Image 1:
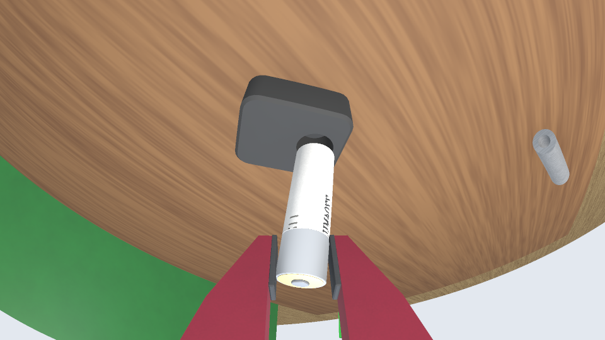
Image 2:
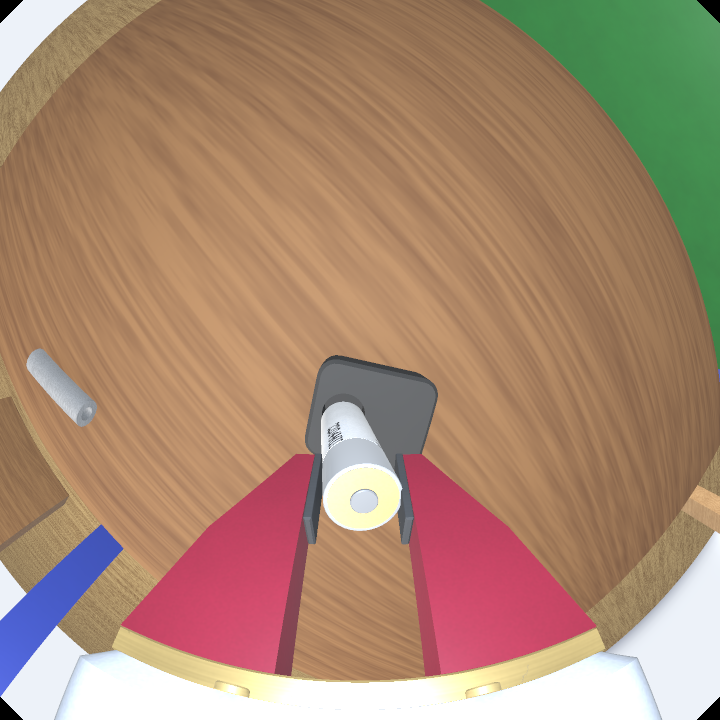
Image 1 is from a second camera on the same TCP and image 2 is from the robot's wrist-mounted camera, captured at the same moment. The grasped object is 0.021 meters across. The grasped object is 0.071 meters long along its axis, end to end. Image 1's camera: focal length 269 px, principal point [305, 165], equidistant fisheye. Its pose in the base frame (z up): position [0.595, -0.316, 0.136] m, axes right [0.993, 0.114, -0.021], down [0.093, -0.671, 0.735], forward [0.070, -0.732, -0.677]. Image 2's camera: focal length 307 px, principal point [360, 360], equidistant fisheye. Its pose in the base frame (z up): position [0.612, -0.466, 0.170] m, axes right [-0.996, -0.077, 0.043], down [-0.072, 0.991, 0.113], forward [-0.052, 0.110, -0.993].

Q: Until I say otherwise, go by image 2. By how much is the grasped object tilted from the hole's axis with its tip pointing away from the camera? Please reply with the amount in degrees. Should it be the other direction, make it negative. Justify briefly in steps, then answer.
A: Tip at [343, 423]
50 mm back along its center line: [355, 468]
If it were straight, that would be at [341, 471]
The difference has a component of 3.6 px nearer to the camera
At about 2.75 px/mm, that's 3.6 / 2.75 = 1.3 mm
Its rear end leans asin(1.3 / 50) = 1° that way, so its tip points further from the camera
Answer: 1

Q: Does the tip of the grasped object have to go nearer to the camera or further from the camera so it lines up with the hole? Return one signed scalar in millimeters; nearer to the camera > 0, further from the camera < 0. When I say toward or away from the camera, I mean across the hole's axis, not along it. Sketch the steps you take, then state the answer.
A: Image 2: tip at [343, 423], hole at [343, 414]
Image 1: tip at [315, 156], hole at [314, 147]
Let g be the gap along the axis, d the offset away from image 2's camera, and s the offset to the right in image 2
s ≈ -0.1 mm
In image 2 it looks 4.0 mm out along the axis: 0.29 g + 0.96 d = 4.0
In image 1 it looks 4.7 mm out along the axis: 0.69 g - 0.72 d - 0.08 s = 4.7
Solving: g = 8.5 mm, d = 1.6 mm
Answer: 1.6

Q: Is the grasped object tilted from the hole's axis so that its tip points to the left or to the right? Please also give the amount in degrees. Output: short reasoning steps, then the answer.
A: Tip at [343, 423]
50 mm back along its center line: [355, 468]
If it were straight, that would be at [341, 471]
The difference has a component of 13.2 px to the right
At about 3.16 px/mm, that's 13.2 / 3.16 = 4.2 mm
Its rear end leans asin(4.2 / 50) = 5° that way, so its tip points to the left
Answer: left, 5°
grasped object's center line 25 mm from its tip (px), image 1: [311, 193]
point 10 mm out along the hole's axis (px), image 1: [314, 160]
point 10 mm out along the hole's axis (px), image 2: [343, 420]
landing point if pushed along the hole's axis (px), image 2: [343, 417]
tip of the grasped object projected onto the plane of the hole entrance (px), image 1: [315, 145]

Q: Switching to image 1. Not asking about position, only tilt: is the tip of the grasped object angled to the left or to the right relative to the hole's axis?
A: right

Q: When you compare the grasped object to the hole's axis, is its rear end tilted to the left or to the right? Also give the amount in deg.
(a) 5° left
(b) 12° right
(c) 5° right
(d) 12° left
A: a

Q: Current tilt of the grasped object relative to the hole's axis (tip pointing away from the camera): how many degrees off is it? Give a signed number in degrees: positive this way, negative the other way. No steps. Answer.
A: -1
